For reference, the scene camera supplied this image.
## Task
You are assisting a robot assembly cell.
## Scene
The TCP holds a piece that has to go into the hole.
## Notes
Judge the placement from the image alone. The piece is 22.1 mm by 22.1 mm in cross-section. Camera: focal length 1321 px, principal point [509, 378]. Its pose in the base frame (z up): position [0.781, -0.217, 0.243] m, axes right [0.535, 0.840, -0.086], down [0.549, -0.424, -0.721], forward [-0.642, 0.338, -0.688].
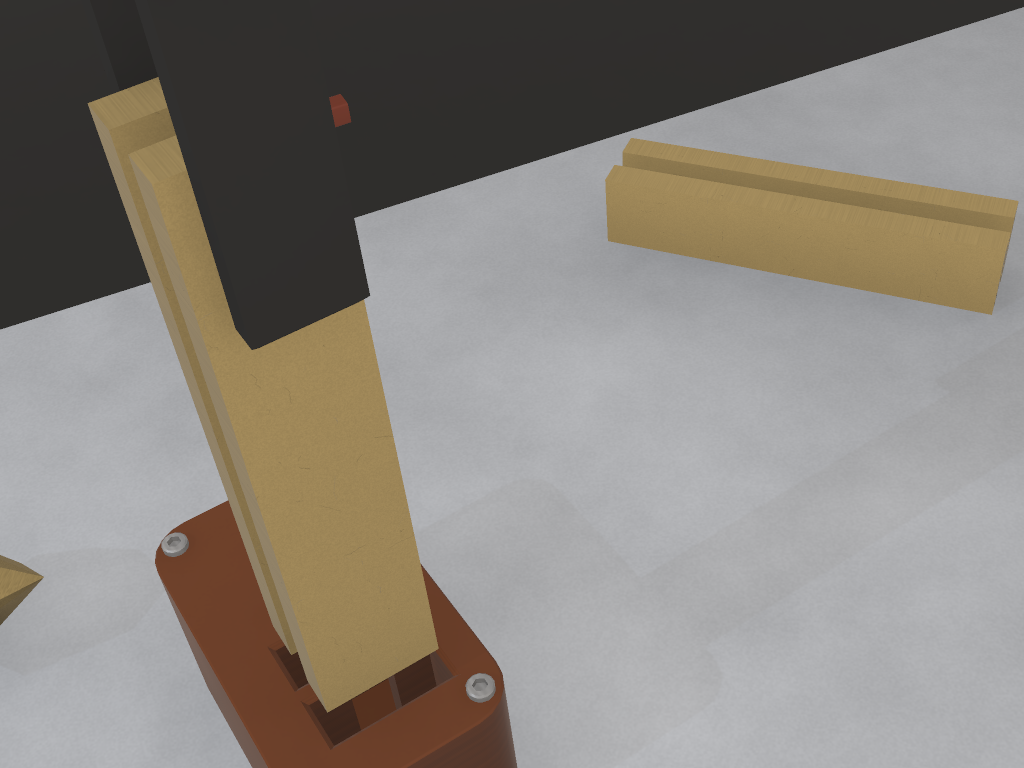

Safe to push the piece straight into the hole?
Yes. It's lined up and straight, so push it straight in.
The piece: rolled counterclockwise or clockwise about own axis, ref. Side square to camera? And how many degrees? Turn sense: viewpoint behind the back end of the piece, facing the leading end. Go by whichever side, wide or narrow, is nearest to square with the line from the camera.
15° counterclockwise
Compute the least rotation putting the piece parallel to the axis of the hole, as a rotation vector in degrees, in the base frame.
[0, 0, 0]
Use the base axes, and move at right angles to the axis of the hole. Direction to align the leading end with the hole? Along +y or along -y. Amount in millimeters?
0 mm
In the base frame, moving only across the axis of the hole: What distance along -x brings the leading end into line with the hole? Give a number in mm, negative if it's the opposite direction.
1
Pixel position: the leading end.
[354, 637]
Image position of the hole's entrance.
[362, 660]
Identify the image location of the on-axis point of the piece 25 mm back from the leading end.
[329, 548]
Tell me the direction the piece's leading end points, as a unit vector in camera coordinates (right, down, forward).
[0.09, 0.72, 0.69]
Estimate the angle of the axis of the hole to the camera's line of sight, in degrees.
36
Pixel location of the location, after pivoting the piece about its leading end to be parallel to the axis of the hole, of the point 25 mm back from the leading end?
[329, 548]
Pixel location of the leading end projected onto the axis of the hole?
[354, 633]
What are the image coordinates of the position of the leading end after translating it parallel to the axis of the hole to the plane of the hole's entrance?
[362, 663]
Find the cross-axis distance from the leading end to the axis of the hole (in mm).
1
